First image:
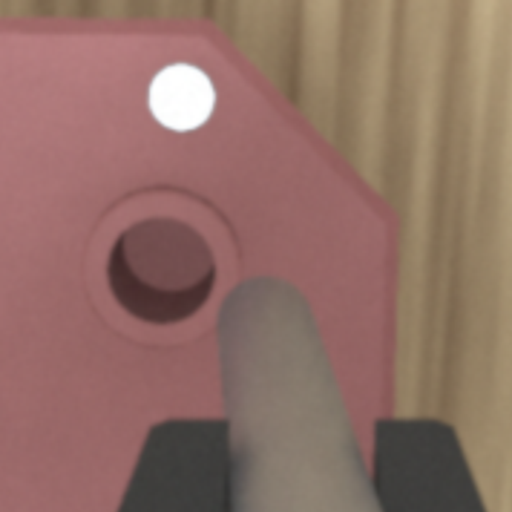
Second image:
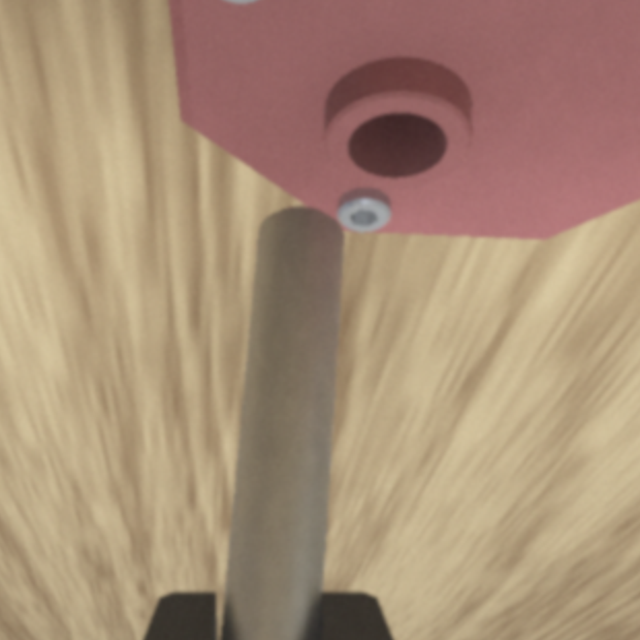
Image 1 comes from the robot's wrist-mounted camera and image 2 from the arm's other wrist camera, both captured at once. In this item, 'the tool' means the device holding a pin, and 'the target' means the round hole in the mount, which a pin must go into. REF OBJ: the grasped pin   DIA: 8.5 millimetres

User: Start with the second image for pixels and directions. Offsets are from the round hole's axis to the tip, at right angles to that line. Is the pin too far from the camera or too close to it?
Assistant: Too close to the camera, by 3 mm.
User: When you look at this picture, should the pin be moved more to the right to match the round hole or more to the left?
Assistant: right
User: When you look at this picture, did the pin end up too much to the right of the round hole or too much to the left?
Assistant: left
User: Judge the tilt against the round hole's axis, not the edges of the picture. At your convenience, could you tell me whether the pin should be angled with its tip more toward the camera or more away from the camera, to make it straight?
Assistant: Toward
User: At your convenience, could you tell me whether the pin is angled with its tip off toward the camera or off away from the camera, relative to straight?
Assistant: Away
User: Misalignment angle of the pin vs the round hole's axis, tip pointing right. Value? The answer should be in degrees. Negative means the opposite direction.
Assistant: 1.5
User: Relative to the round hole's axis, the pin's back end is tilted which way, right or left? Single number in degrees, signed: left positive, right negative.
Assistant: 1.5
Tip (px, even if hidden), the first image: [264, 320]
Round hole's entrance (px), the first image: [161, 271]
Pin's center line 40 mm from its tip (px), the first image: [296, 471]
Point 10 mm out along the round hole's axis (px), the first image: [156, 286]
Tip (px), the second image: [302, 226]
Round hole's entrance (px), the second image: [397, 146]
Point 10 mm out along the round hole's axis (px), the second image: [396, 230]
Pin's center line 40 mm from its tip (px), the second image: [272, 609]
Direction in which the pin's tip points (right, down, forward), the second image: [0.07, -0.94, 0.34]
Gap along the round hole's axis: 12 mm
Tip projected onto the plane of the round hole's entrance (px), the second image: [306, 125]
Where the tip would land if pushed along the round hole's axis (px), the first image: [262, 299]
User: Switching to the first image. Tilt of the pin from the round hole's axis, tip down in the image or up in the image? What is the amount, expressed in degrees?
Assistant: Up, 4.0°
